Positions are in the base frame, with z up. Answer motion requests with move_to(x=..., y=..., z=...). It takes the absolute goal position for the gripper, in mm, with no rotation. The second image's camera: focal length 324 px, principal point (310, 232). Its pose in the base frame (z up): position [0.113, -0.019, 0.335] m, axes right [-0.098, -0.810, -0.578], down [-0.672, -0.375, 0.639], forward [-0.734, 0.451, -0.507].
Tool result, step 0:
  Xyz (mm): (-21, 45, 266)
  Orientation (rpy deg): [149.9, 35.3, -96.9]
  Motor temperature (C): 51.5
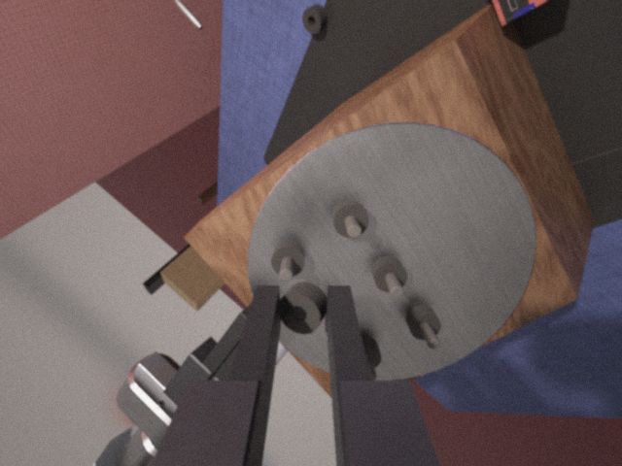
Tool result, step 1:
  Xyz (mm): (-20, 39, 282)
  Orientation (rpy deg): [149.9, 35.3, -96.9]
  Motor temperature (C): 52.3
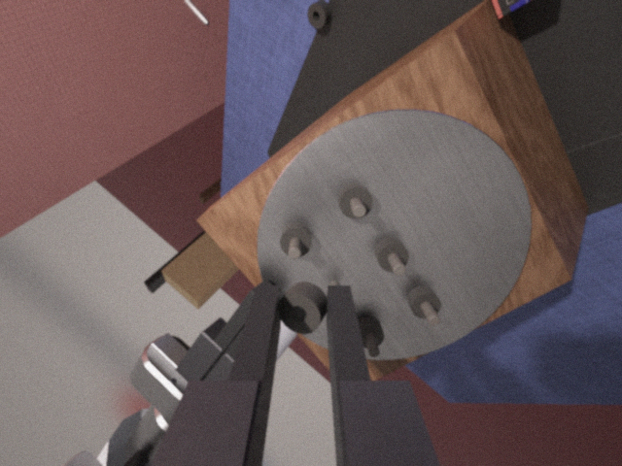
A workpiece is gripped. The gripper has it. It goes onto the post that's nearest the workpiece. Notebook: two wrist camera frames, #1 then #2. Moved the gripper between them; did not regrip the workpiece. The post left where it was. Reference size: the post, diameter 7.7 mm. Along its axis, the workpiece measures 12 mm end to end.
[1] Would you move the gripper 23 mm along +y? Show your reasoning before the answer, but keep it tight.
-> Now at (-20, 39, 282)
Move by (0, 23, 0)
x: -20 + 0 = -20
y: 39 + 23 = 62
z: 282 + 0 = 282
Final answer: move_to(x=-20, y=62, z=282)
